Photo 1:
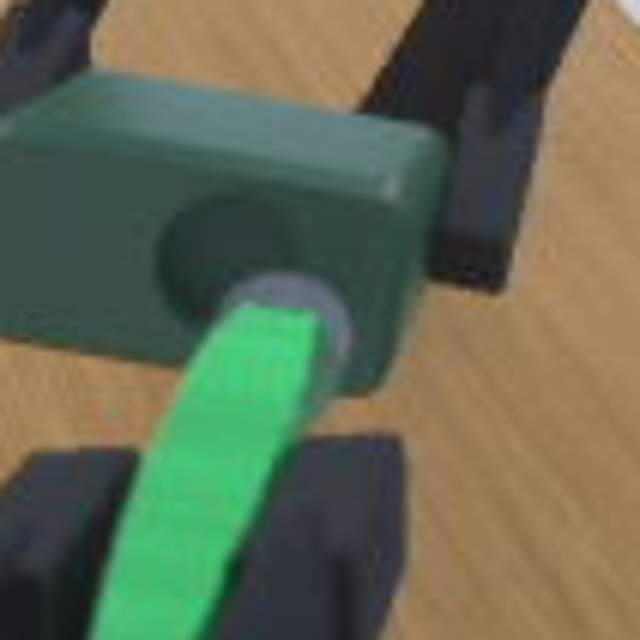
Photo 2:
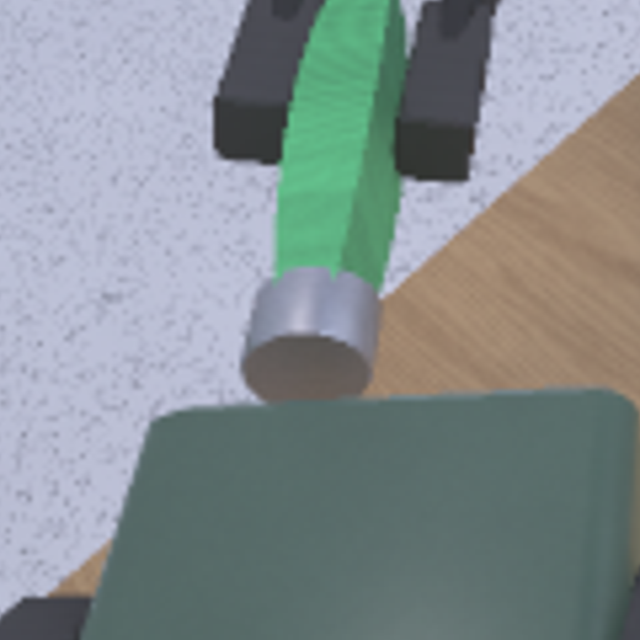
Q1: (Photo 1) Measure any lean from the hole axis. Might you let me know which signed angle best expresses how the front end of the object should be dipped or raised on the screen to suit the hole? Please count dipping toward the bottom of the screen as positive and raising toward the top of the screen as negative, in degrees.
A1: +4.6°
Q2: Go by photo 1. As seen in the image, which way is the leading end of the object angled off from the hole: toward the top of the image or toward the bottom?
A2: top
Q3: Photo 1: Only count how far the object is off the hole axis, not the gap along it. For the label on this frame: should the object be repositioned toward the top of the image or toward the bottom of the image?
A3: Top
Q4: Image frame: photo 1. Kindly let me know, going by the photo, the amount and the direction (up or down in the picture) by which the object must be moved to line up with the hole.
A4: Up, 4 mm
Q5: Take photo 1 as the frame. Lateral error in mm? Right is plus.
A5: 8 mm
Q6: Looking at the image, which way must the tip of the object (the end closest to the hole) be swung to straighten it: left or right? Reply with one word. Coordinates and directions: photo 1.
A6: right
